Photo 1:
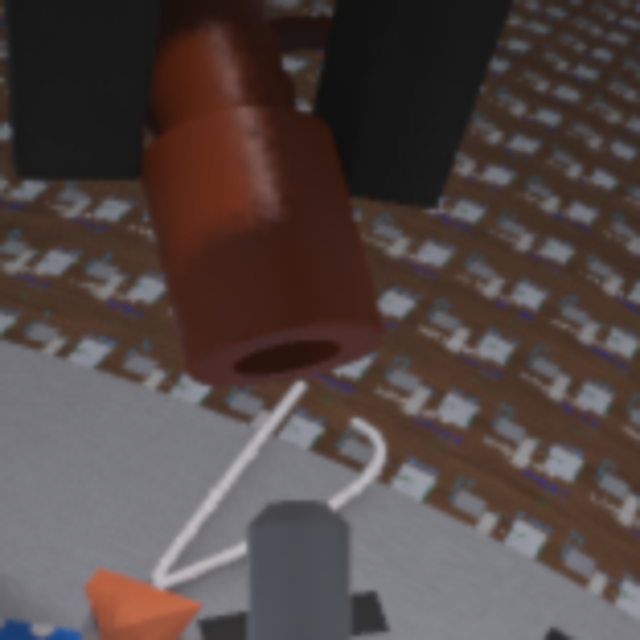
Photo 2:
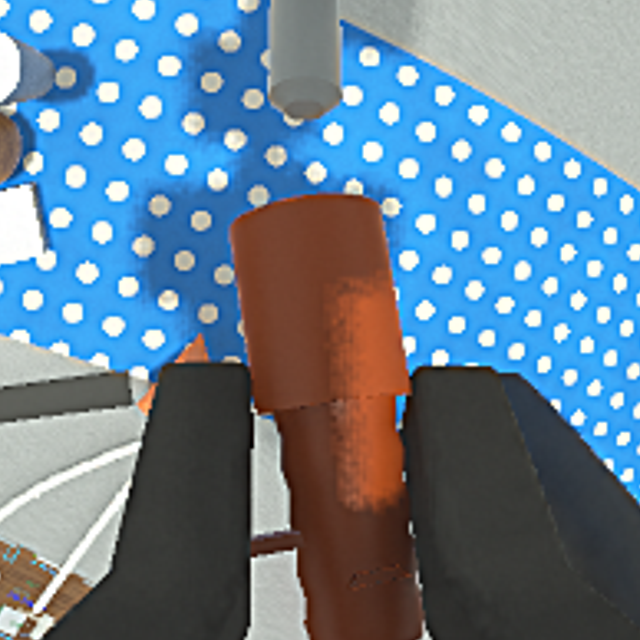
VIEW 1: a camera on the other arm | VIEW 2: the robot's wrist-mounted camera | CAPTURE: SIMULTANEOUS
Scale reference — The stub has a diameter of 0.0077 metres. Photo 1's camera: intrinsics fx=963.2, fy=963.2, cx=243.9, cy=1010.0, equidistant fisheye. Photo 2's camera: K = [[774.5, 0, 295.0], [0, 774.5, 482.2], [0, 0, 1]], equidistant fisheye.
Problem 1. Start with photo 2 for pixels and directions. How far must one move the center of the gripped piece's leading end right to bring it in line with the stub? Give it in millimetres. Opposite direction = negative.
+0.1
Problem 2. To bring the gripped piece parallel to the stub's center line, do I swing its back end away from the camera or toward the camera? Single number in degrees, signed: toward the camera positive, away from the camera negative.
+8
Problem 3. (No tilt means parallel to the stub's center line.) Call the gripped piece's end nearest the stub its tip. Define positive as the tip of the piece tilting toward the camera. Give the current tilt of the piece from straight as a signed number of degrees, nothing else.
8
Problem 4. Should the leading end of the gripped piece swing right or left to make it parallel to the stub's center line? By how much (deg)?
Right, 9 deg
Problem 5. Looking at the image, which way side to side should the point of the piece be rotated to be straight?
Right
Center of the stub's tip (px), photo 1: (297, 502)
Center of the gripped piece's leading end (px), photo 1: (287, 358)
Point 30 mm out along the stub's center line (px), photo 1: (288, 139)
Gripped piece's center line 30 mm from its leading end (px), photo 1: (203, 51)
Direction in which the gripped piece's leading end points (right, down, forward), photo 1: [0.21, 0.91, 0.37]
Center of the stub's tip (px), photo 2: (305, 110)
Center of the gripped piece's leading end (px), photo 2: (304, 217)
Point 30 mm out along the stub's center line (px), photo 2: (304, 395)
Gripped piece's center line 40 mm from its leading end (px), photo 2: (365, 617)
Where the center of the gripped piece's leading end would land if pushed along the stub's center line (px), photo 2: (304, 118)
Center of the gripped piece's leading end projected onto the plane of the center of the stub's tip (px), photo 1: (290, 503)
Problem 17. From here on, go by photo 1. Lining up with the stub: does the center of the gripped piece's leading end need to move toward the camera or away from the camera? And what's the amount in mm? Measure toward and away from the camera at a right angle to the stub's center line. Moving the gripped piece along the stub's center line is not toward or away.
Toward, 1.5 mm
